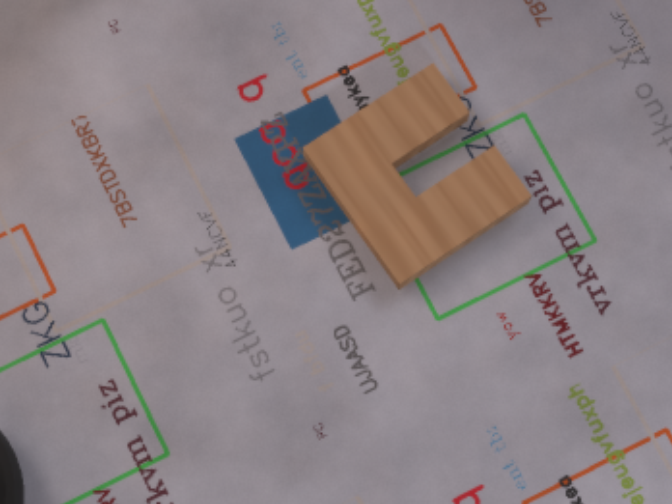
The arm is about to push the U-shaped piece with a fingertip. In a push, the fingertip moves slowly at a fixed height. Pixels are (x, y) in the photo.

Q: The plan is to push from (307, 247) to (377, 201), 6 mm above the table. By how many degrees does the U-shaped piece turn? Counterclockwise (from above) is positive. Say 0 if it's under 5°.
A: 0
